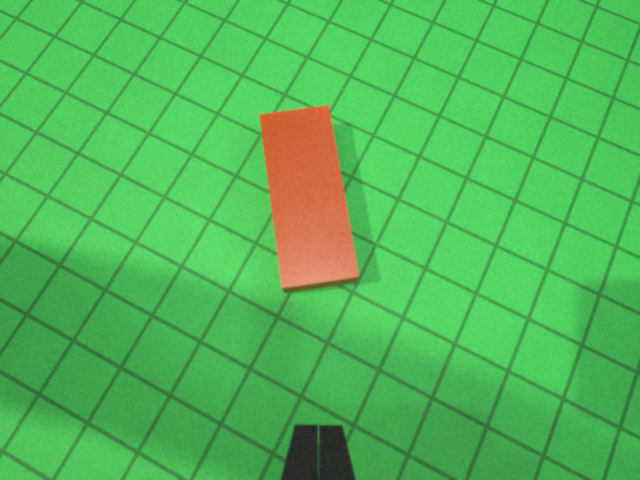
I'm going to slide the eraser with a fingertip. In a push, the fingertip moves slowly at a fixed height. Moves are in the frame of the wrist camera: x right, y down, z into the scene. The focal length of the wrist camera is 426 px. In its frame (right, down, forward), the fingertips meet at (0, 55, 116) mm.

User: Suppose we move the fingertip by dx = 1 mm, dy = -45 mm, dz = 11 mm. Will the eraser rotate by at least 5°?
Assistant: No.

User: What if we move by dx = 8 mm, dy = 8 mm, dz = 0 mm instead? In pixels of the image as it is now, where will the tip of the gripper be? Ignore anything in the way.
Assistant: (347, 471)
